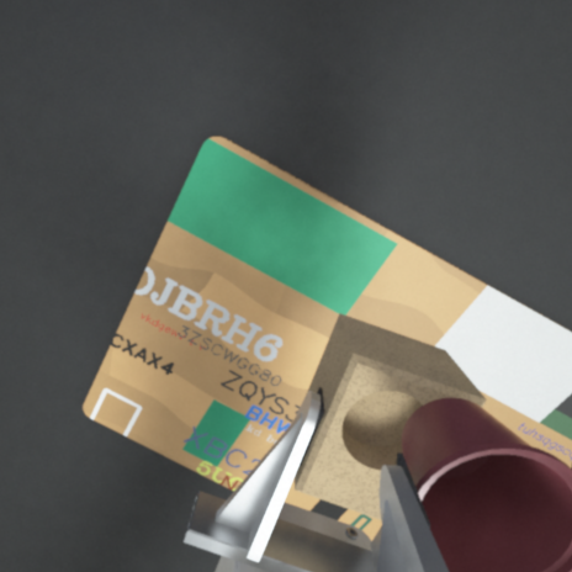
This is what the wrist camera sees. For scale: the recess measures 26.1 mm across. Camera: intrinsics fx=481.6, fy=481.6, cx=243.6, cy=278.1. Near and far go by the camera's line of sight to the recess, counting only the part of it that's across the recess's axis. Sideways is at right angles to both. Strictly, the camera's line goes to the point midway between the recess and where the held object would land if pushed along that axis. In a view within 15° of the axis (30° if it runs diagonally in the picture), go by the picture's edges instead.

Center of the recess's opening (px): (386, 431)
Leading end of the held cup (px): (448, 439)
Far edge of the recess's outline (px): (404, 467)
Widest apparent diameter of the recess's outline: 91 px
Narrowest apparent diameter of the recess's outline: 79 px
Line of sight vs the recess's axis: 33°
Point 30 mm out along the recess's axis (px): (412, 502)
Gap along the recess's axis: 13.2 mm
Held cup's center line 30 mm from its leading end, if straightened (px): (497, 523)
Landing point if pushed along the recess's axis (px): (433, 413)

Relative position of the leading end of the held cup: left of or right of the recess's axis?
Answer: Right

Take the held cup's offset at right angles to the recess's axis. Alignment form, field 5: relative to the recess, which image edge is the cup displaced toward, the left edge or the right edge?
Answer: Right edge

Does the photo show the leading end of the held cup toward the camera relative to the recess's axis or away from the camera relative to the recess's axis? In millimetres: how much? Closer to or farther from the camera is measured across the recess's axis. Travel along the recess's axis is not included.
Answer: Toward, 0.1 mm
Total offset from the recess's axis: 14.3 mm
